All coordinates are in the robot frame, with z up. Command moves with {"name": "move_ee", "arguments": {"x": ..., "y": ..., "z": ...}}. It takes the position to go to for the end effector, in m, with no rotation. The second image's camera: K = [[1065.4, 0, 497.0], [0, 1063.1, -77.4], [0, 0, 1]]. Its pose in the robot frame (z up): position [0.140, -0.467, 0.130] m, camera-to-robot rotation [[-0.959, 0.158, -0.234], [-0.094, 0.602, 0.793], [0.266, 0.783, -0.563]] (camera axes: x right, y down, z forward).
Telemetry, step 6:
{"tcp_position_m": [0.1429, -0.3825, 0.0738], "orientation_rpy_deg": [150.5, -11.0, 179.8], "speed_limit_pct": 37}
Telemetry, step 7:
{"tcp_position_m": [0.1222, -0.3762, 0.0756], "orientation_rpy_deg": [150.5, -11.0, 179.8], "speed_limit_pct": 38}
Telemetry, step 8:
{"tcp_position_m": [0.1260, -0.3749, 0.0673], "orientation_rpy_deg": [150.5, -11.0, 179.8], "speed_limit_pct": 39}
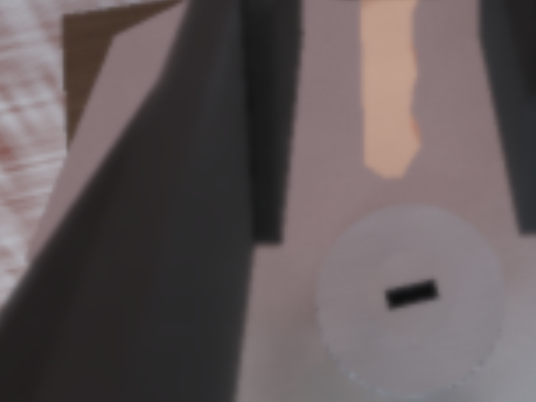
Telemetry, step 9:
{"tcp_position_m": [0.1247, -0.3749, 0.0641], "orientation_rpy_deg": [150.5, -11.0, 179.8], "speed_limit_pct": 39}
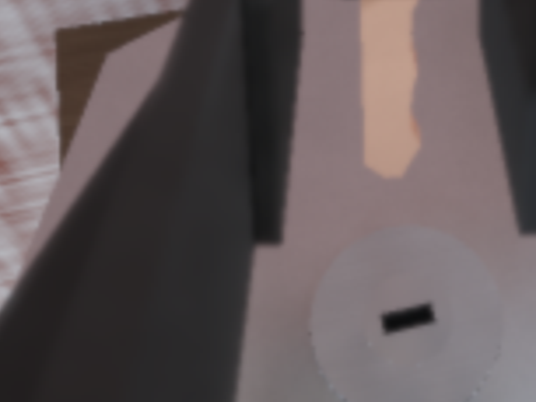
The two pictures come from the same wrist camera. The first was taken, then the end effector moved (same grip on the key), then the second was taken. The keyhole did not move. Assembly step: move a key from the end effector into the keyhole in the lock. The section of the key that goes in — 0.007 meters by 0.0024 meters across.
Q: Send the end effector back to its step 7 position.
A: {"name": "move_ee", "arguments": {"x": 0.1222, "y": -0.3762, "z": 0.0756}}
